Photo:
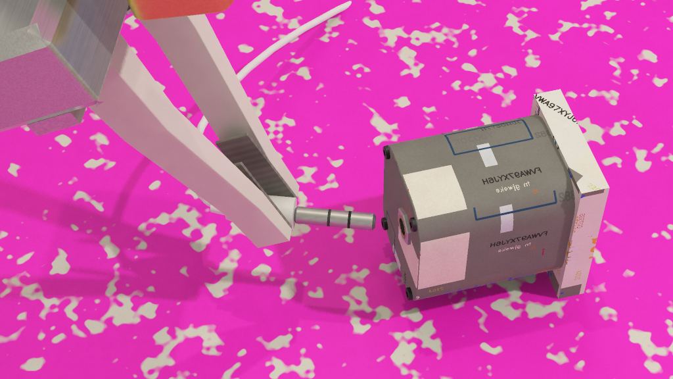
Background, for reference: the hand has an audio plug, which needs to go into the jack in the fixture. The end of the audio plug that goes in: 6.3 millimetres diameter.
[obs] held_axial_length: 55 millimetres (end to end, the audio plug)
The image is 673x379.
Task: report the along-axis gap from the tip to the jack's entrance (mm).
9.6

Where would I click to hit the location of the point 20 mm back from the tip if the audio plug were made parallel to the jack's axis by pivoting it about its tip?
[322, 233]

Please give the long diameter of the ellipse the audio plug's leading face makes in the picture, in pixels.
12

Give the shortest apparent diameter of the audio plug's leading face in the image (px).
1

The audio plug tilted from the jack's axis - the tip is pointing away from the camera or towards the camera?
Towards

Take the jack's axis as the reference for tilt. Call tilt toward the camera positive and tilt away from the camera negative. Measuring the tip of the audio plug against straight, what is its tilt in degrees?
+12°

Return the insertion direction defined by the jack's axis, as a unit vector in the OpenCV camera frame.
[0.97, -0.20, 0.15]

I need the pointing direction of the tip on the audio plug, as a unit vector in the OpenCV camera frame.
[0.99, 0.09, -0.07]

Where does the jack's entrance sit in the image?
[402, 226]

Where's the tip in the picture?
[375, 222]

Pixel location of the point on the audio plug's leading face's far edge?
[375, 222]

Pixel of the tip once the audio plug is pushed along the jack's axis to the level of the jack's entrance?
[400, 216]

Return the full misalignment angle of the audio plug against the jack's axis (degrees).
21
